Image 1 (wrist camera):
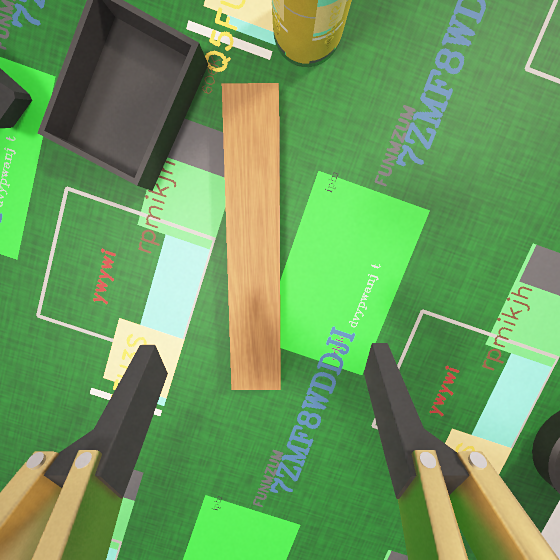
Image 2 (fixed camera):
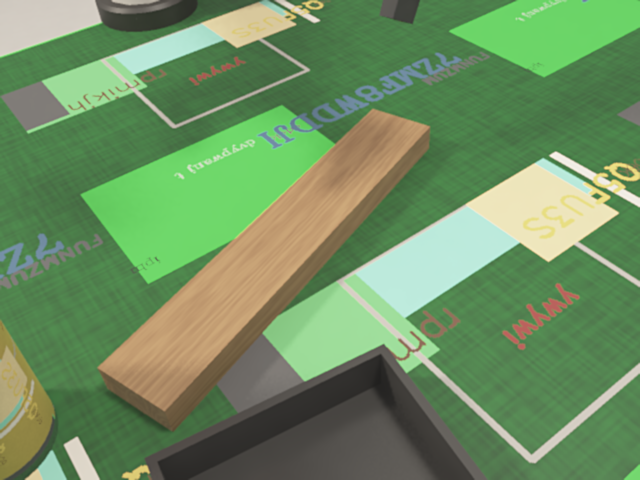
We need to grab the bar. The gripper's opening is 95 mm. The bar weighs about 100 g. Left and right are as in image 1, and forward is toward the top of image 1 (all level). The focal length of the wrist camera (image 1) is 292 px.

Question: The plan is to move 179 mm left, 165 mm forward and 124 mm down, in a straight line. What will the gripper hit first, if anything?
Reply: The tray
